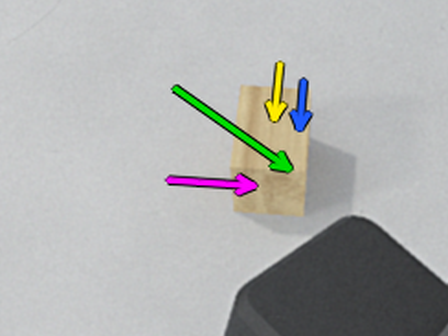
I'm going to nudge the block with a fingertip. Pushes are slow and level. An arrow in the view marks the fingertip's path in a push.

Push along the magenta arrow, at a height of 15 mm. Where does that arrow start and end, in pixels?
From (169, 180) to (253, 185)

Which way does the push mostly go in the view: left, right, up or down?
right

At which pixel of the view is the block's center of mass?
(272, 151)

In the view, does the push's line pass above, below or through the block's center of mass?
Below it

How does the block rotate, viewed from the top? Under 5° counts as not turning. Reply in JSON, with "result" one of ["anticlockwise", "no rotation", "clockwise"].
{"result": "anticlockwise"}
